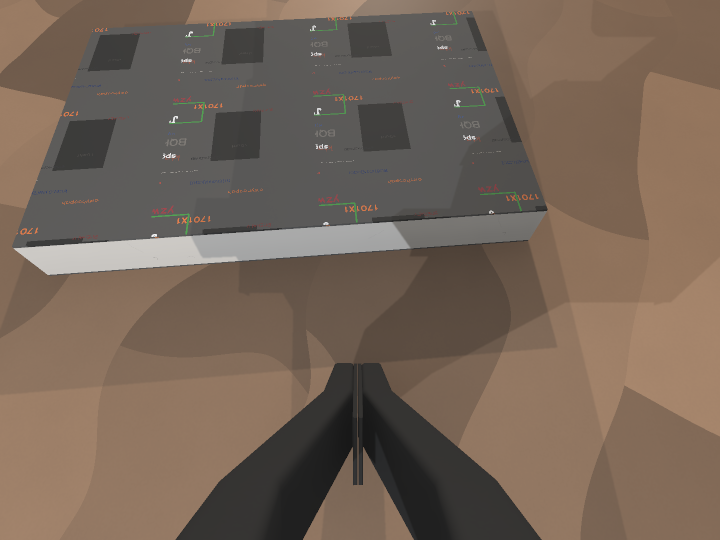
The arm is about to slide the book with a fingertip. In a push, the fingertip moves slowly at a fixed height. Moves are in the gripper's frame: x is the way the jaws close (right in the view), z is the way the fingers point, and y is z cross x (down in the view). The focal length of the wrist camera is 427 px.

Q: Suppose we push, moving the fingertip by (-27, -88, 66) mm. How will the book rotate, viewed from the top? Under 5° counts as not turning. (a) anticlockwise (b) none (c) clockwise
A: b
